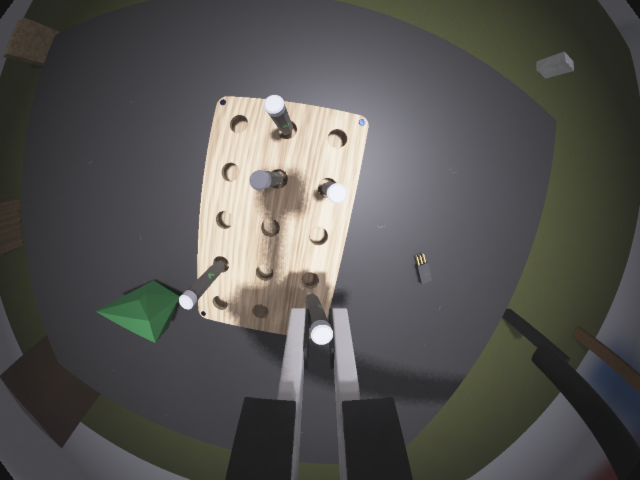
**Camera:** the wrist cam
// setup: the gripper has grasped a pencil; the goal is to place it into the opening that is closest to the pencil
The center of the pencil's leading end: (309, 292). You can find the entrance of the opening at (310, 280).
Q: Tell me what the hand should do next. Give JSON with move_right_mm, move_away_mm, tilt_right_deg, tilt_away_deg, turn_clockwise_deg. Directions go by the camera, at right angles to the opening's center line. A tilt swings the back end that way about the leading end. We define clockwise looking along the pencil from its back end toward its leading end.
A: {"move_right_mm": 0.5, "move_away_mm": -5.4, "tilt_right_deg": -4, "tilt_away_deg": 14, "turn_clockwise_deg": 0}
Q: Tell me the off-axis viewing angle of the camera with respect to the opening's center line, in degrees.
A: 25 degrees
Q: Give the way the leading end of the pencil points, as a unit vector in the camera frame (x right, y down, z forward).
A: [-0.11, -0.01, 0.99]
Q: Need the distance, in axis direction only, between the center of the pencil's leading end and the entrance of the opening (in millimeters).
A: 11 mm
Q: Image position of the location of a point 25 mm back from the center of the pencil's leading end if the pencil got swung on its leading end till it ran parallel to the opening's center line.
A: (309, 308)
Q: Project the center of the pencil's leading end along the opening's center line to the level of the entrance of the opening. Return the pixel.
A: (309, 286)
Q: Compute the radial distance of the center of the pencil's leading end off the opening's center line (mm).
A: 5 mm
